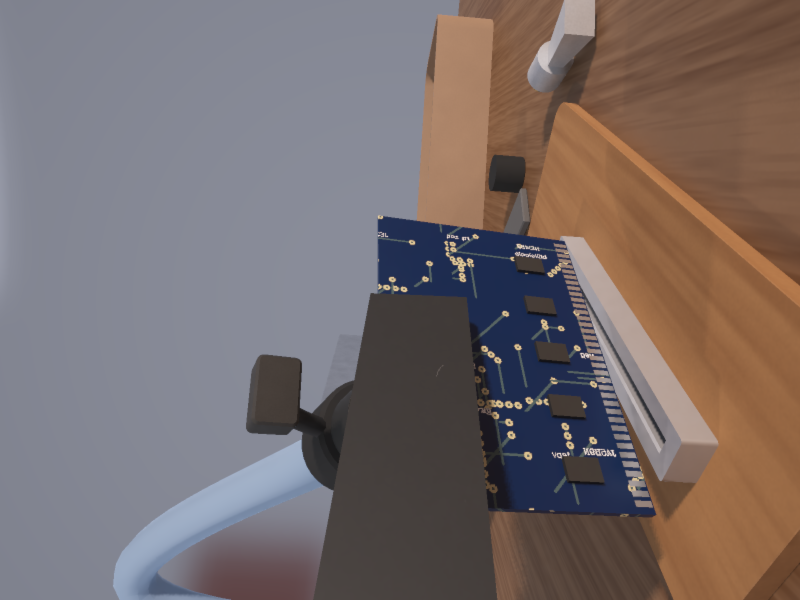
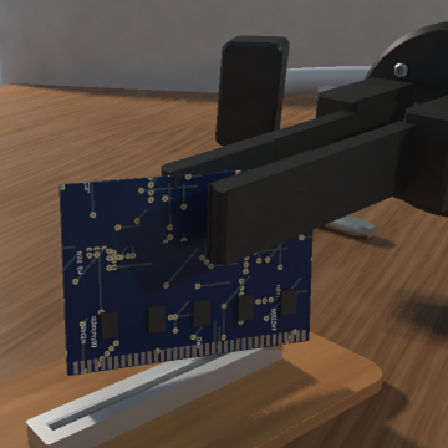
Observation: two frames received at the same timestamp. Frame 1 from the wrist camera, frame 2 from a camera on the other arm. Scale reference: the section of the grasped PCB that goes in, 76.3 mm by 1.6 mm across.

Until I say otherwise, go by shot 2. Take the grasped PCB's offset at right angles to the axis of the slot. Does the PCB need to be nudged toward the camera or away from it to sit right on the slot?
Toward it

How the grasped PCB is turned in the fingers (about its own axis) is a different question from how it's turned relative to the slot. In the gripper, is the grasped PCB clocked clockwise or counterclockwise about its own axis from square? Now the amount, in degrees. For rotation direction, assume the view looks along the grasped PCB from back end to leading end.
Clockwise, 17°

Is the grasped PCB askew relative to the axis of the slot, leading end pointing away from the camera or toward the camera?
Toward

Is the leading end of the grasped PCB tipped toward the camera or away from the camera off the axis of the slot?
Toward

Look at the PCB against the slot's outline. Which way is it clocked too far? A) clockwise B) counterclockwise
A

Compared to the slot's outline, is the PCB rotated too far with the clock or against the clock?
with

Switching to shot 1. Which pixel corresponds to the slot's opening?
[598, 328]

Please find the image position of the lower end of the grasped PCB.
[600, 353]

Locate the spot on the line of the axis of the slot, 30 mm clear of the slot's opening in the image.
[483, 321]

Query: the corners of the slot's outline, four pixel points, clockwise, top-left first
[561, 254], [662, 438], [657, 447], [559, 262]

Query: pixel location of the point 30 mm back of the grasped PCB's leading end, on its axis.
[482, 341]

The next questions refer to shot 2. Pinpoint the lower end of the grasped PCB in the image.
[192, 356]

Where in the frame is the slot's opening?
[165, 376]

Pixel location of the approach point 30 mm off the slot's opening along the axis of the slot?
[164, 281]

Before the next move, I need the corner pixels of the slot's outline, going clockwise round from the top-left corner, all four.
[49, 423], [255, 333], [262, 337], [54, 428]

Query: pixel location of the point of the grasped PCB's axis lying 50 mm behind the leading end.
[192, 189]

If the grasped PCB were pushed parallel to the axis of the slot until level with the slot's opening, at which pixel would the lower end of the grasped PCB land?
[192, 365]

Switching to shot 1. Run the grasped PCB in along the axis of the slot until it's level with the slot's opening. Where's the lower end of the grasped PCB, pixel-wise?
[611, 354]

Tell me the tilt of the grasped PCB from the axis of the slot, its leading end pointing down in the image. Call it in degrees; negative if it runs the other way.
2

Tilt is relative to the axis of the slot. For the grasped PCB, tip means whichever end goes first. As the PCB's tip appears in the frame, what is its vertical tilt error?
Tip tilted down
